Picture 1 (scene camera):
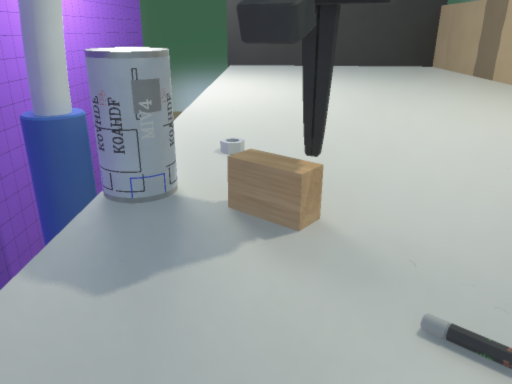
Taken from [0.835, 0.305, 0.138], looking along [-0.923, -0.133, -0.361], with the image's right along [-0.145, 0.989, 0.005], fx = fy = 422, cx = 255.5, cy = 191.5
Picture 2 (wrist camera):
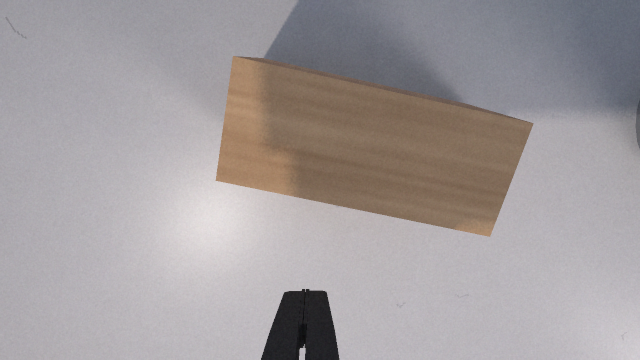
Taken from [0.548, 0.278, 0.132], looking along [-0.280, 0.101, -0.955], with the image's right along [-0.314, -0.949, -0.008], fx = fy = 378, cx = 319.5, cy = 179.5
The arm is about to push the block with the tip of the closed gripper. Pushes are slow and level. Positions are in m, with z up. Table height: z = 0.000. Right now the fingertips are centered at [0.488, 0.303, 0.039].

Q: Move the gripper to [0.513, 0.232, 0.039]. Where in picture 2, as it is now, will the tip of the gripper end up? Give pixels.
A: [544, 141]

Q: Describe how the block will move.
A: It slides, and turns counterclockwise by about 30° (seen from above).

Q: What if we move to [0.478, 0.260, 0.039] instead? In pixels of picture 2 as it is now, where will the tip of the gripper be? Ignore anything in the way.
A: [460, 288]

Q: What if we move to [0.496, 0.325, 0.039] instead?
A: [225, 297]

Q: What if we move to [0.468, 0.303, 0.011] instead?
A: [327, 300]
